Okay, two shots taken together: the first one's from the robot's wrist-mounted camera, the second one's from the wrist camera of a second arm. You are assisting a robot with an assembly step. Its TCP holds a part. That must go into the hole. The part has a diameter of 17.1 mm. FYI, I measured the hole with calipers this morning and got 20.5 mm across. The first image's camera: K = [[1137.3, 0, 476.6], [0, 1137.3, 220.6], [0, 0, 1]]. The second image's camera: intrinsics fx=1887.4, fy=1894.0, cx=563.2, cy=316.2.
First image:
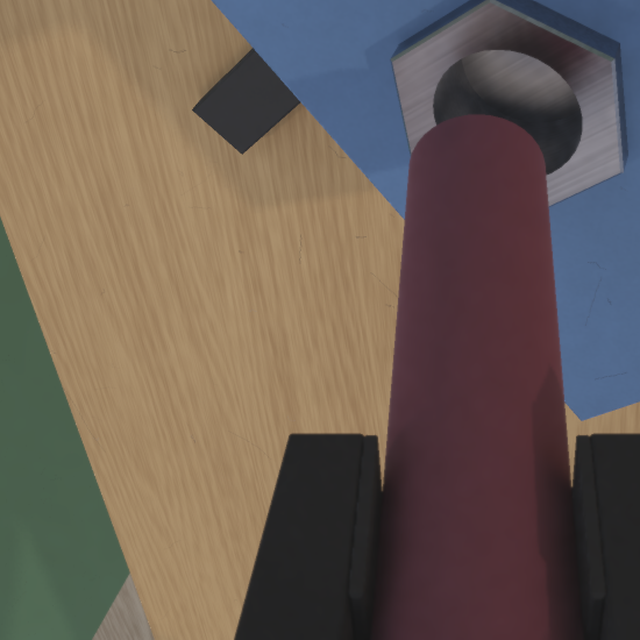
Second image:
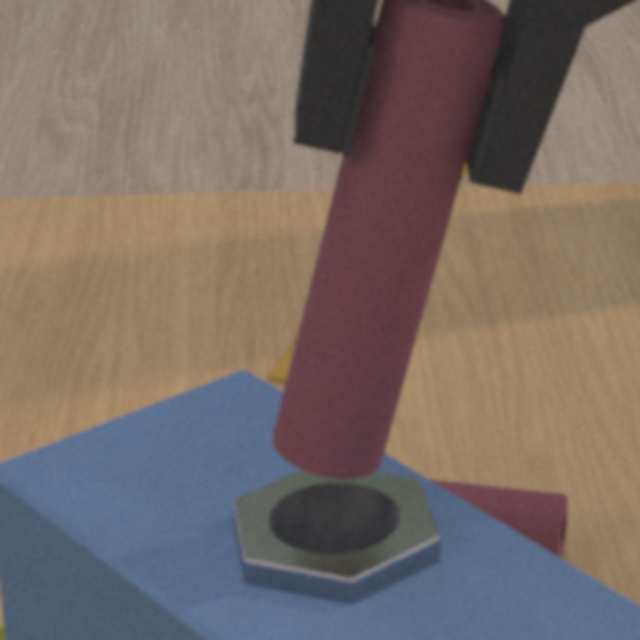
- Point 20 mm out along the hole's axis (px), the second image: (331, 404)
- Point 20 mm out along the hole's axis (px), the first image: (469, 206)

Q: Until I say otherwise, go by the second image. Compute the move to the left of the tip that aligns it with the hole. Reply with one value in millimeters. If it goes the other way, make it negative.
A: -0.9

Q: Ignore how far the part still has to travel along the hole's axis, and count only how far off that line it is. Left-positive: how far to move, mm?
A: -0.9 mm
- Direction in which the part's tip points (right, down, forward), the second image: [-0.28, 0.87, 0.40]
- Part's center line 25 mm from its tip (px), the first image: (477, 307)
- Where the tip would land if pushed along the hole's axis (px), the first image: (500, 118)

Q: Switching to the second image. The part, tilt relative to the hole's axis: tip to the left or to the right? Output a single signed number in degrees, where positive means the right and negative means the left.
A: -14

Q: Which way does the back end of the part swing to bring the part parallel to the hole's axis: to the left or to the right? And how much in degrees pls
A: Left, 14 degrees
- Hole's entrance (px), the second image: (334, 517)
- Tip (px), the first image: (477, 172)

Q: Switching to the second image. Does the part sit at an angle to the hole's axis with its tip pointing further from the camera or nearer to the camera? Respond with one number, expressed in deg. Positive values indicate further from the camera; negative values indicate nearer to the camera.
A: 0

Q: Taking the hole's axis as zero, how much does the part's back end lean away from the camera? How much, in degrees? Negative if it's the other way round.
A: 0
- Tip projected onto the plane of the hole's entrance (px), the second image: (328, 518)
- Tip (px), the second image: (327, 448)
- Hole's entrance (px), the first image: (506, 117)
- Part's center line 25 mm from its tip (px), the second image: (365, 304)
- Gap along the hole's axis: 12.6 mm

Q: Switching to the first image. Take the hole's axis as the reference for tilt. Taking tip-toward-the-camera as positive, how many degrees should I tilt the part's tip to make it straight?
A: 5 degrees

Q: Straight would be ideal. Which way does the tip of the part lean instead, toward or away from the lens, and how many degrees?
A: Away from the lens, 5°
